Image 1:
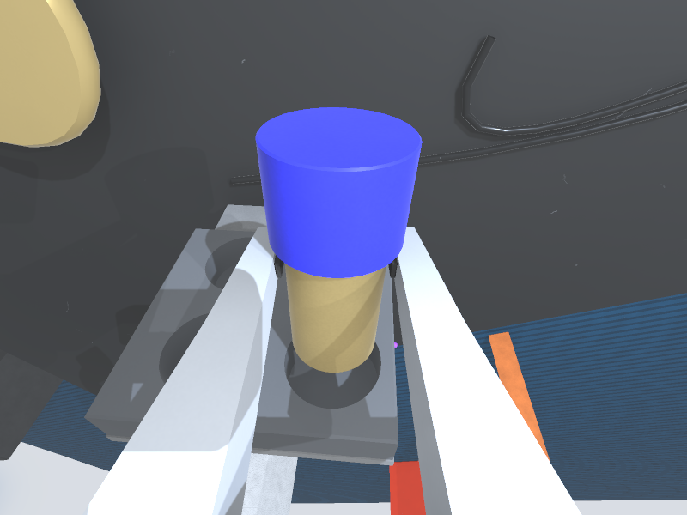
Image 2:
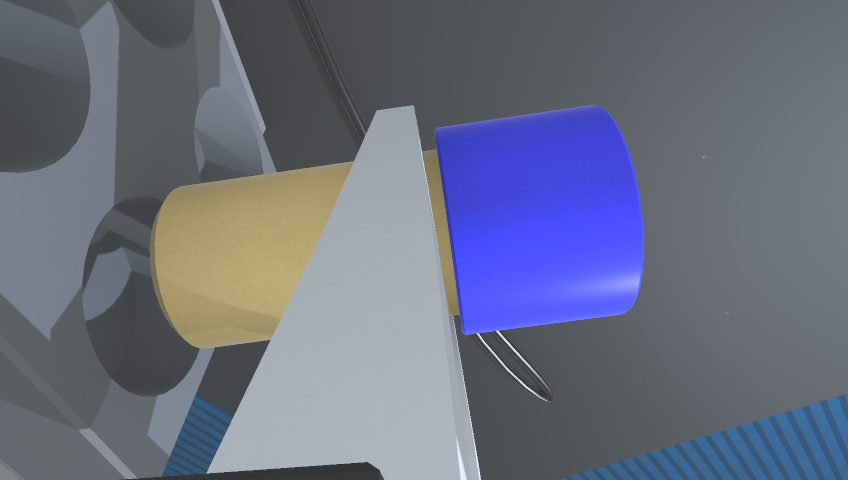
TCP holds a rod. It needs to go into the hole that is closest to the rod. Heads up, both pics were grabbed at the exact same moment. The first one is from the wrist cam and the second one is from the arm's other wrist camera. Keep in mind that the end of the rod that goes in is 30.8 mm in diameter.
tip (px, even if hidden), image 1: [333, 338]
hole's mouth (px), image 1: [332, 359]
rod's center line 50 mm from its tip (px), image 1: [336, 231]
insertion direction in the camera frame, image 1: [0.00, 0.72, 0.69]
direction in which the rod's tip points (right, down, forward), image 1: [-0.03, 0.77, 0.63]
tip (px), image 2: [189, 268]
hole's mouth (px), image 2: [156, 294]
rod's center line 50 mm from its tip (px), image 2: [450, 231]
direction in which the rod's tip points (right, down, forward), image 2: [-0.99, 0.14, 0.04]
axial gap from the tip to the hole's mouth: 4.0 mm
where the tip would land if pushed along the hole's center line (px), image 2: [169, 270]
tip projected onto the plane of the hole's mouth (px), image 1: [333, 344]
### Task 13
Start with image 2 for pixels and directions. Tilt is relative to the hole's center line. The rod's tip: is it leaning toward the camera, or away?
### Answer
toward
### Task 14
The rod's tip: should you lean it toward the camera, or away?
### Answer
away
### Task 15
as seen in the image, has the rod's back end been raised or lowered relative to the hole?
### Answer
it's been raised.
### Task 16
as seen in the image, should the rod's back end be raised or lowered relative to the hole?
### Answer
it should be lowered.
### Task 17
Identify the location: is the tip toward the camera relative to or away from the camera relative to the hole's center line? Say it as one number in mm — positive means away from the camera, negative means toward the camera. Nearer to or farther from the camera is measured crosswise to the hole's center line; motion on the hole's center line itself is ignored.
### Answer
4.7
